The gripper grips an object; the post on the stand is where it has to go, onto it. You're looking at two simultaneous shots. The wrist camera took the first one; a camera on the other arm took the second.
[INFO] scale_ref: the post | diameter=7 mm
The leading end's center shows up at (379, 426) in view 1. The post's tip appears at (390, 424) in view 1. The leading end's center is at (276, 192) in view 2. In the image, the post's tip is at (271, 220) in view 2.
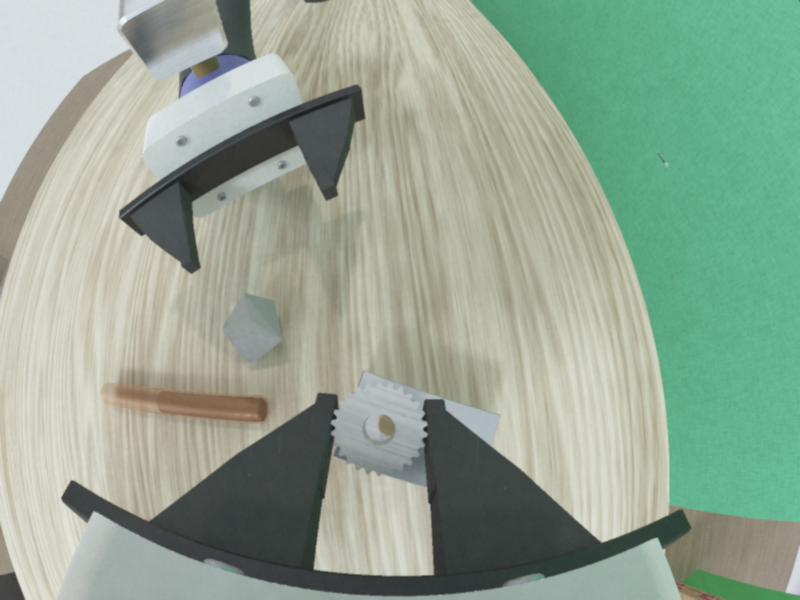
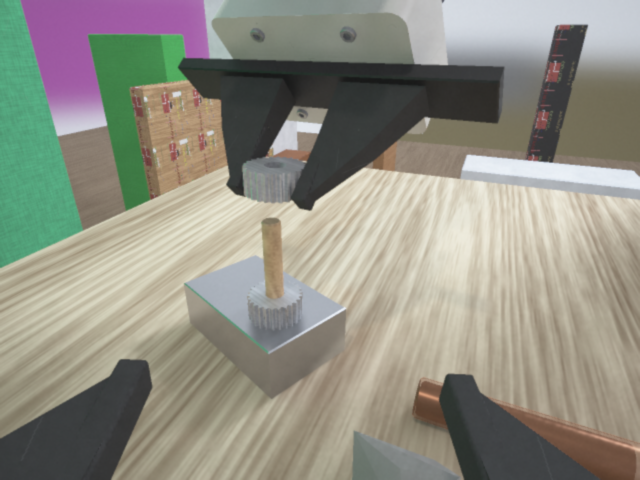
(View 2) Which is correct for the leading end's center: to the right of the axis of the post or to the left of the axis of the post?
Right
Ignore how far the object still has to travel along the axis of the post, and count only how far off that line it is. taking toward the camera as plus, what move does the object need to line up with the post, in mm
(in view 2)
-1.7 mm
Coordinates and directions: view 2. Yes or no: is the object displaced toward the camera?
Yes
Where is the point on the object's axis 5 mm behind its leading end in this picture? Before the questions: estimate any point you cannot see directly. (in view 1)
(379, 428)
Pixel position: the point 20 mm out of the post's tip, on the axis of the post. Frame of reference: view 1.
(392, 430)
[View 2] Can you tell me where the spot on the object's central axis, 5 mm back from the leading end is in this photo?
(275, 178)
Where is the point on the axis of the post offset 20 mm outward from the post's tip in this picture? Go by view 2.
(268, 165)
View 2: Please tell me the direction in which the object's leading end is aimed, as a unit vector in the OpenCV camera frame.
[-0.02, 0.90, 0.44]
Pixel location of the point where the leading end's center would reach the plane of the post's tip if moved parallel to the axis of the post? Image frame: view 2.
(277, 222)
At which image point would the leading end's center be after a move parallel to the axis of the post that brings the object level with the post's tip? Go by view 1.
(380, 424)
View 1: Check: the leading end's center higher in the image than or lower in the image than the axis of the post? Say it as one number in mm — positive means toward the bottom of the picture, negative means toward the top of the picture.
-0.2
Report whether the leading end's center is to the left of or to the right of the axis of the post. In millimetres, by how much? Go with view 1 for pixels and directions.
Left, 2.8 mm
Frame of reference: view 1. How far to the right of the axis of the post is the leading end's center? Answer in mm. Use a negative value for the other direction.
-2.8
